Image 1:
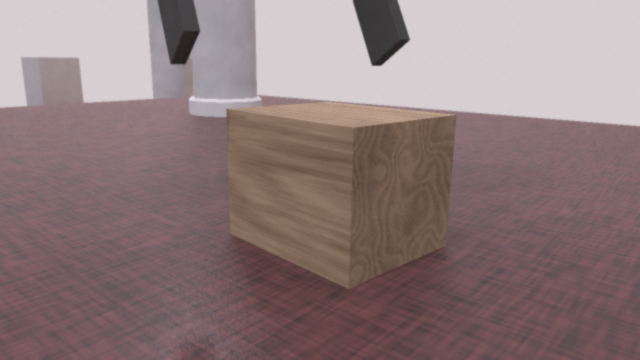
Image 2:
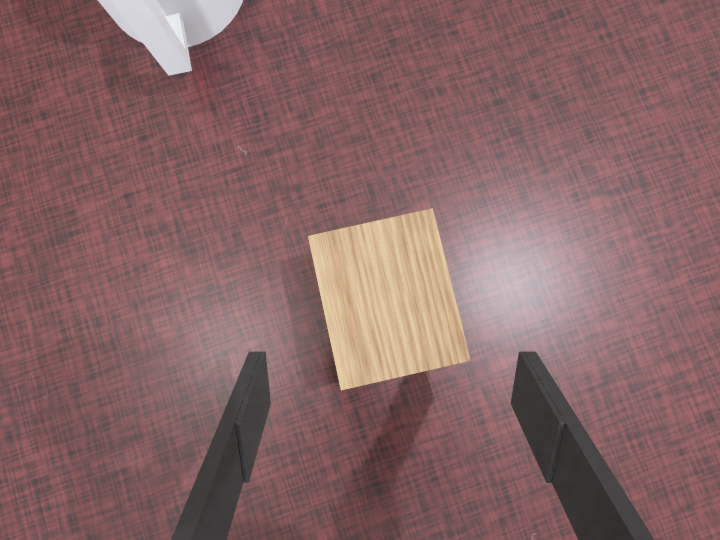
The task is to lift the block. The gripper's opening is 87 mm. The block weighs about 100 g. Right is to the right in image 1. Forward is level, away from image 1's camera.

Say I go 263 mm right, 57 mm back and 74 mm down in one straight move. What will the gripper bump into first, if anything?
The block
